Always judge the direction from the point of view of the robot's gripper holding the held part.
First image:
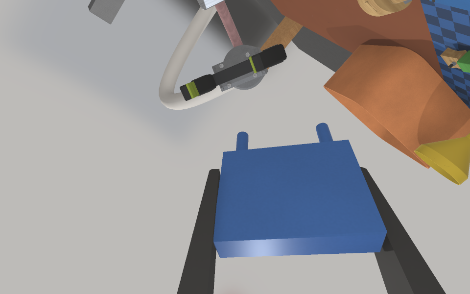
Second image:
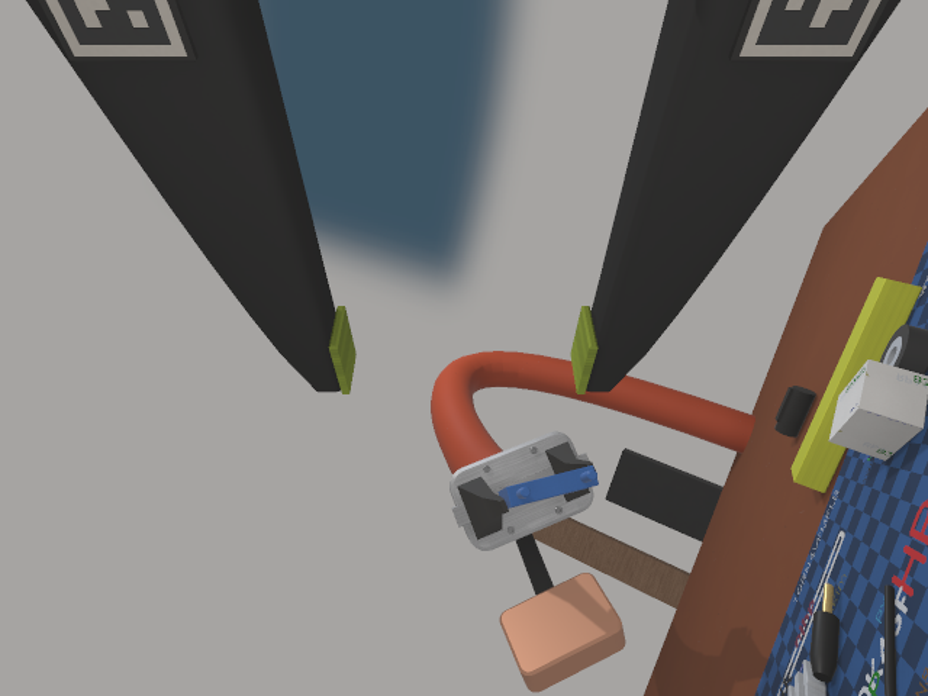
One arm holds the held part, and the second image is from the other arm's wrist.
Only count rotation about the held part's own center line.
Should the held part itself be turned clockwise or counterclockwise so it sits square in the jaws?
clockwise
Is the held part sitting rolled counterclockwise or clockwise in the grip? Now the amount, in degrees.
counterclockwise, 8 degrees
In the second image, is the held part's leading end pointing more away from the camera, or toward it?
toward
